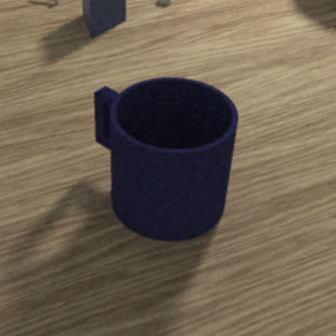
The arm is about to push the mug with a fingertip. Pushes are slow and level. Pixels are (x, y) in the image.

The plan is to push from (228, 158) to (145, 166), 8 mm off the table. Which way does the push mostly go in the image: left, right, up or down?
left

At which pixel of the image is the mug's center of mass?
(163, 162)

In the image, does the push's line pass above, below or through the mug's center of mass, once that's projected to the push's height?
Above it

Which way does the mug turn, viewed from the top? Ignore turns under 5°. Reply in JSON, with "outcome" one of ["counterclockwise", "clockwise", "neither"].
{"outcome": "counterclockwise"}
